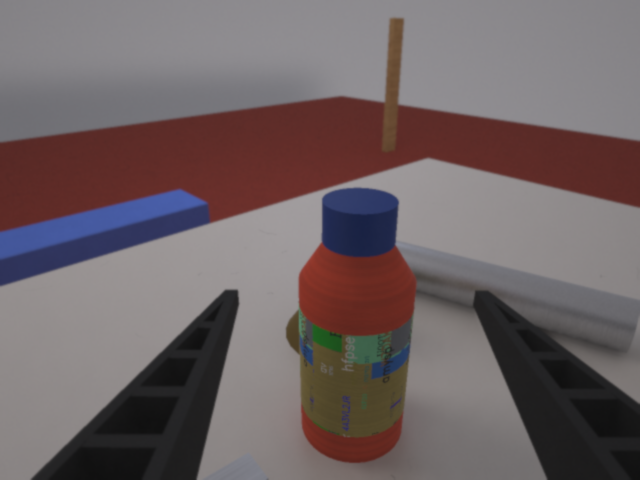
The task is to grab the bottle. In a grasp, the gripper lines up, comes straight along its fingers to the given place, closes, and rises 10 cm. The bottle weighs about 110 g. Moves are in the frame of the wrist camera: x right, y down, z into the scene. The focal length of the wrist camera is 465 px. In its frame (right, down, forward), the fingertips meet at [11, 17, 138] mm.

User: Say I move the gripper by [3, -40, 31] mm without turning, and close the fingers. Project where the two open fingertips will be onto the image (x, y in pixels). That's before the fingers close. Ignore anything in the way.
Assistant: [262, 176] and [454, 177]

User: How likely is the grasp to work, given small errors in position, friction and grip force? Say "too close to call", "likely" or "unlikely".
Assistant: unlikely
